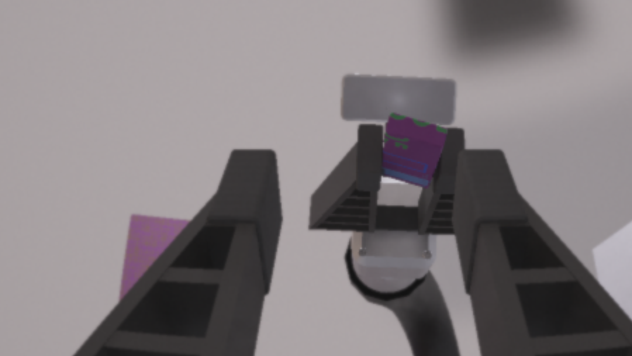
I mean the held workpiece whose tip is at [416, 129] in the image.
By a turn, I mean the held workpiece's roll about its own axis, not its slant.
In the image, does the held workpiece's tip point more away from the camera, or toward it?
Toward
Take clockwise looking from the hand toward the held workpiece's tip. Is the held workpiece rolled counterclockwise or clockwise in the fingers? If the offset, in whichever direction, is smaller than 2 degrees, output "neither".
Counterclockwise
